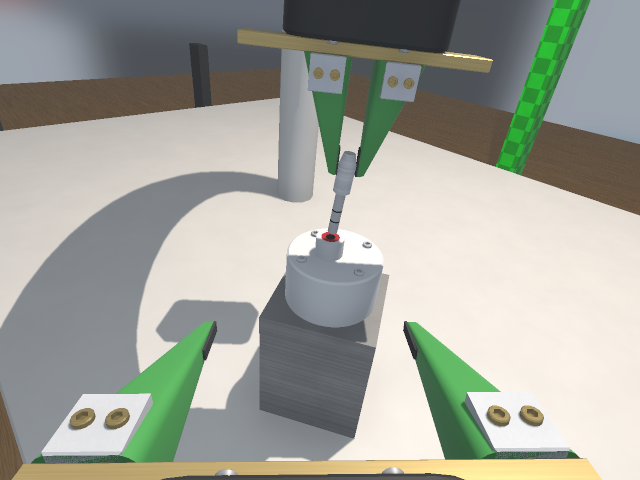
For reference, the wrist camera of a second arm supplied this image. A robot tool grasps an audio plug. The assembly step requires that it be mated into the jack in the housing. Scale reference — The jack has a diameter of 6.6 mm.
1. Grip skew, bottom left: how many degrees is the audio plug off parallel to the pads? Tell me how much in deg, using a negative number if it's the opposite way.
4

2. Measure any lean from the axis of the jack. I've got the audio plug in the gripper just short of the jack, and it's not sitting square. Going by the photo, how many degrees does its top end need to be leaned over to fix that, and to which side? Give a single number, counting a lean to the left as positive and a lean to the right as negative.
5°

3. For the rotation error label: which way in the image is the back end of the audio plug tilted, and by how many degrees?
Right, 5°

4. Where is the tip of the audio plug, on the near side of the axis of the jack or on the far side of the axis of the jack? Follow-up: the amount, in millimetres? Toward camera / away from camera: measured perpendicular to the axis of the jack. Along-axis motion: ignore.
near side, 3.2 mm

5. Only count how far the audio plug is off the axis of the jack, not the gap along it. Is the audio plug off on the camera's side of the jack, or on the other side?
the camera's side
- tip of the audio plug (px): [332, 232]
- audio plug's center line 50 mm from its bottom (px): [348, 160]
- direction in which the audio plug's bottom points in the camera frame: [-0.17, 0.83, 0.54]
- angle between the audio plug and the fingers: 4°
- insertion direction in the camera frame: [-0.08, 0.84, 0.54]
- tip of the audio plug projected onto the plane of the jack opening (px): [331, 239]
